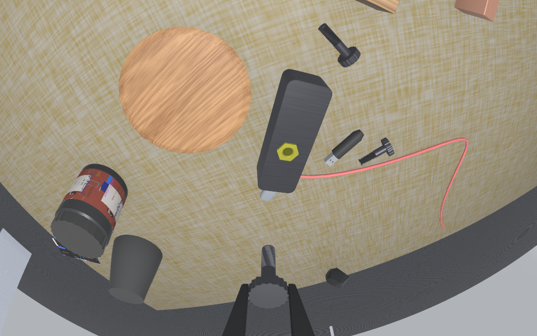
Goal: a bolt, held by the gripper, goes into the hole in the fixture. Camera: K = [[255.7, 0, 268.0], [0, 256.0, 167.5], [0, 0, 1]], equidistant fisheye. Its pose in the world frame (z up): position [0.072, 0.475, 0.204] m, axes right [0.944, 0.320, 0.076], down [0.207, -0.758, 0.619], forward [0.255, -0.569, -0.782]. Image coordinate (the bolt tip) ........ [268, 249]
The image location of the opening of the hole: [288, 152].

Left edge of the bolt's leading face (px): [261, 250]
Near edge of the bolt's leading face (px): [267, 244]
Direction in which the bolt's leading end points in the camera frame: [0.00, -0.35, 0.94]
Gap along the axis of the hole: 90 mm
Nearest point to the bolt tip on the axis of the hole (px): [308, 242]
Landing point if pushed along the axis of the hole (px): [260, 158]

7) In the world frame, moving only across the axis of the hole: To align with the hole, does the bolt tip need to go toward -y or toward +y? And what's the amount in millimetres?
+y, 12 mm

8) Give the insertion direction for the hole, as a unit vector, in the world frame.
[0.00, 0.00, -1.00]

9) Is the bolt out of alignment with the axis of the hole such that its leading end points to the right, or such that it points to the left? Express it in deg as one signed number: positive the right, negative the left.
2

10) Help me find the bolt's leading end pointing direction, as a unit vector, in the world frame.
[0.17, -0.27, -0.95]

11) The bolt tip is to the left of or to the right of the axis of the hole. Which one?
Left

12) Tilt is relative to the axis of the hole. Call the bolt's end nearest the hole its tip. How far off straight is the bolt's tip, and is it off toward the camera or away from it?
18°, away from the camera
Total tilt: 18°
